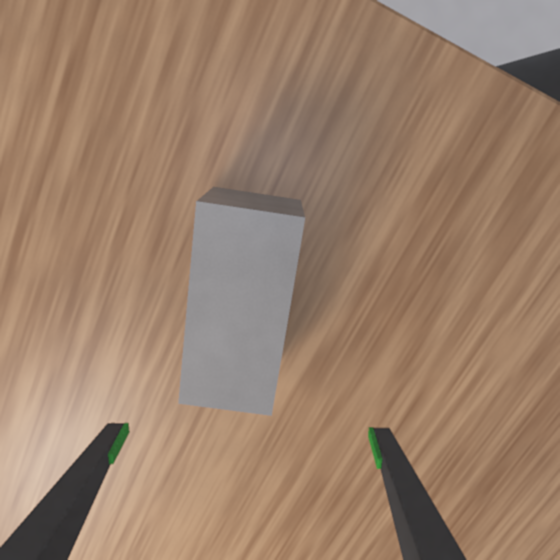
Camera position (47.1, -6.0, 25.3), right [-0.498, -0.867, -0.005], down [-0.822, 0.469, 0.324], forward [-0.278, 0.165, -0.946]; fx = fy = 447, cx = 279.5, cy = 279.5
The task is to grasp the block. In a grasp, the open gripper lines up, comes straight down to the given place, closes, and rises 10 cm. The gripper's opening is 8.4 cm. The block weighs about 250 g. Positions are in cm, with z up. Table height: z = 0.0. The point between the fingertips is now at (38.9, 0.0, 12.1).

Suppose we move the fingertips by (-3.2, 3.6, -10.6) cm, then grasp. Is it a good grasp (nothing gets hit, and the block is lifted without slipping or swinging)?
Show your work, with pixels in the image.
Open fingertips: (168, 379) and (306, 381)
Their height above the table: 1.5 cm
Way in: clear.
The fingers overlap it by 3.7 cm from their tips.
They only catch its edge, so the first finger pushes it aside.
Answer: No

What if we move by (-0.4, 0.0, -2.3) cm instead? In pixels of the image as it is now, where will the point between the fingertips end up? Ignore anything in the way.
(257, 398)

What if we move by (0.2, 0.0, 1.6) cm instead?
(241, 457)
